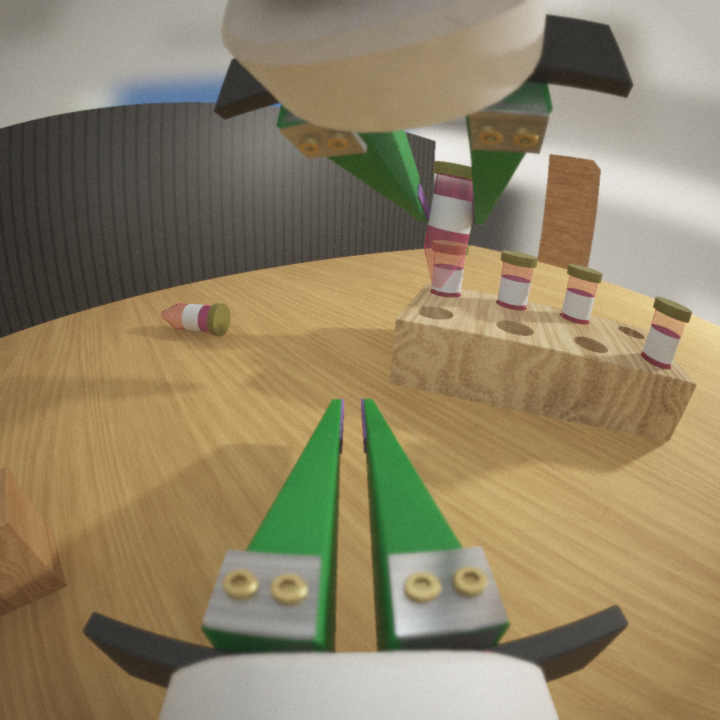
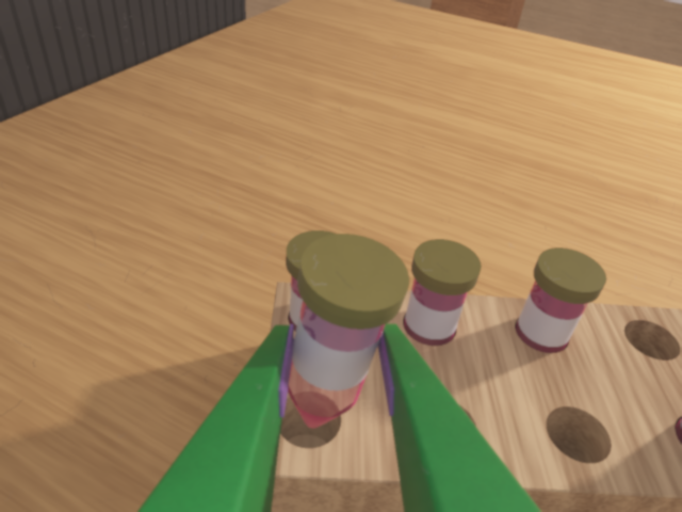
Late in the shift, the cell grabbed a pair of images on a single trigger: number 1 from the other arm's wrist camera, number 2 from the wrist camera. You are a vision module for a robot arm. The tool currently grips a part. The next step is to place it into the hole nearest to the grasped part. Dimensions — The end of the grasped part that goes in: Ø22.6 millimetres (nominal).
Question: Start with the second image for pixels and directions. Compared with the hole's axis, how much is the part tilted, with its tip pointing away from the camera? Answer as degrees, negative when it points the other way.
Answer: 1
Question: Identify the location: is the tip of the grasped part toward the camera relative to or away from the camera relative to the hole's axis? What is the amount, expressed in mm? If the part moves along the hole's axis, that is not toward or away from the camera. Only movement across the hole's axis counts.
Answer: toward, 14 mm
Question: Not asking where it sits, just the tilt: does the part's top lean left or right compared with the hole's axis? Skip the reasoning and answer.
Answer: right
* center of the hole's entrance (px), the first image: (434, 312)
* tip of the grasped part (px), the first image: (436, 286)
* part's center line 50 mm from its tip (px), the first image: (454, 199)
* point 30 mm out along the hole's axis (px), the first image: (439, 265)
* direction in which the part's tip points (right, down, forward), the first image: [-0.12, 0.86, 0.50]
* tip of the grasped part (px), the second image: (312, 420)
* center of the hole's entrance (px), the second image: (308, 418)
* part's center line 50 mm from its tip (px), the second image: (341, 319)
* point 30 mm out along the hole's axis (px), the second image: (312, 367)
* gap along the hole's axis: 20 mm
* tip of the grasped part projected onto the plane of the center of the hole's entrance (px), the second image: (310, 453)
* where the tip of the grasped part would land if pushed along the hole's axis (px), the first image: (432, 319)
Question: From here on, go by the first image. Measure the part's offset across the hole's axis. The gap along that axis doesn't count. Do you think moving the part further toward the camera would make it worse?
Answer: Yes
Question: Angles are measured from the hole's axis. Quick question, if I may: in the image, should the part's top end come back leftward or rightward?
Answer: It should come back 6° leftward.
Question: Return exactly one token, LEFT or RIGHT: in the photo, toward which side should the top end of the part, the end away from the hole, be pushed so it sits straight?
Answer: LEFT
